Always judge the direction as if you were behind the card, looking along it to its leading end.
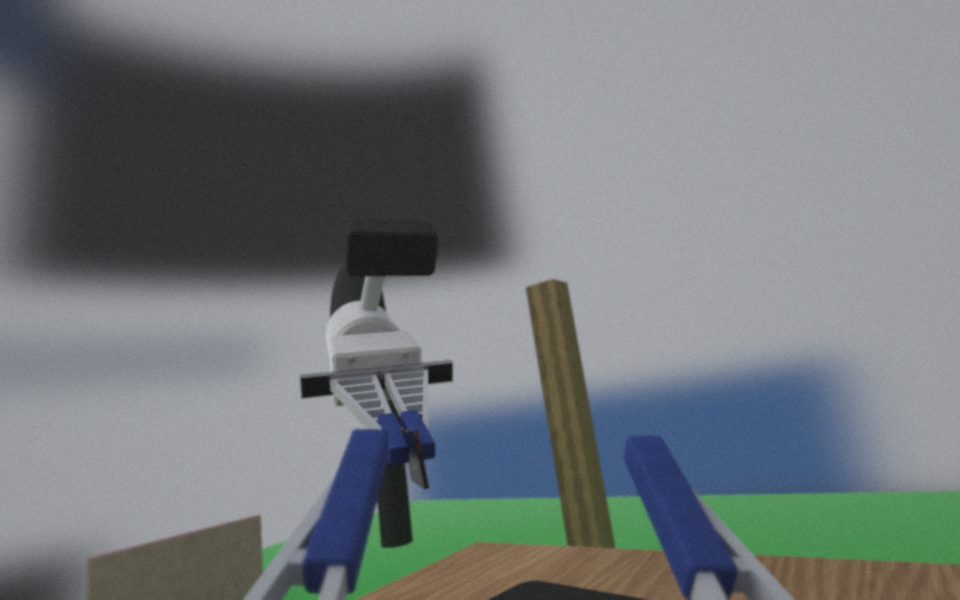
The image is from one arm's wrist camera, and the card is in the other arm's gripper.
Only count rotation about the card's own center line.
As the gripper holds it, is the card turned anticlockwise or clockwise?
Clockwise
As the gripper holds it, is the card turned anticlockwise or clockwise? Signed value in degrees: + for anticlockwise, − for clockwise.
-6
